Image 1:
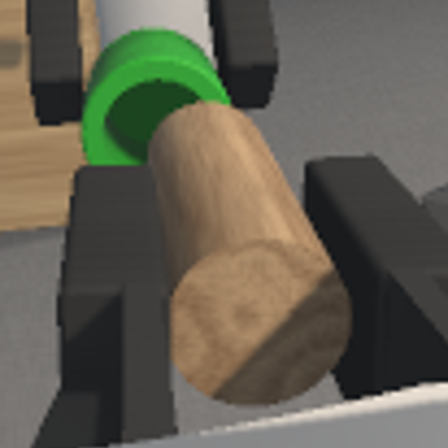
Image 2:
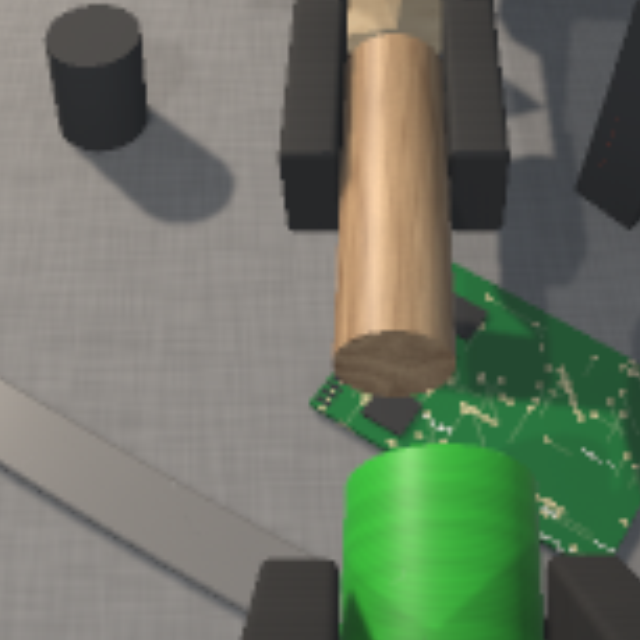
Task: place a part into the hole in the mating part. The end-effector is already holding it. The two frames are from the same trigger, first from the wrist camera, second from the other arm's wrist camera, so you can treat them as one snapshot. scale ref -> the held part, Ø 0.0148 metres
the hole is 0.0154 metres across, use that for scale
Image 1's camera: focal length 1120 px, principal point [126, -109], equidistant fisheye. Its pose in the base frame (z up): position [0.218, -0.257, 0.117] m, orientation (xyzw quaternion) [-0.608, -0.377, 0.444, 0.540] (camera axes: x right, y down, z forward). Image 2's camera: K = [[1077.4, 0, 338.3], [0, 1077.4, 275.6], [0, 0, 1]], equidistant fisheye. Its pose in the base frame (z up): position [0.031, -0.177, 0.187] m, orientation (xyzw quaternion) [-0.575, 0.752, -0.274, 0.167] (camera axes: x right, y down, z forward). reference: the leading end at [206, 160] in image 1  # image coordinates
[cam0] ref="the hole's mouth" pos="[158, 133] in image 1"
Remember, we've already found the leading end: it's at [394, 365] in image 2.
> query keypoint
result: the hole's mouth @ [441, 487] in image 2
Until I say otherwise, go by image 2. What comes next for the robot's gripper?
Shift the part 5.4 mm to the right. Then push it straight in.
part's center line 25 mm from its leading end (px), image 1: [226, 222]
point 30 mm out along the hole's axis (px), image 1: [167, 196]
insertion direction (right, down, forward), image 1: [-0.01, -0.02, 1.00]
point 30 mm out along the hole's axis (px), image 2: [437, 274]
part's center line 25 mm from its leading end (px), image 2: [394, 206]
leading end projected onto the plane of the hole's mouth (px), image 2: [392, 486]
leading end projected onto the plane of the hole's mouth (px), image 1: [197, 130]
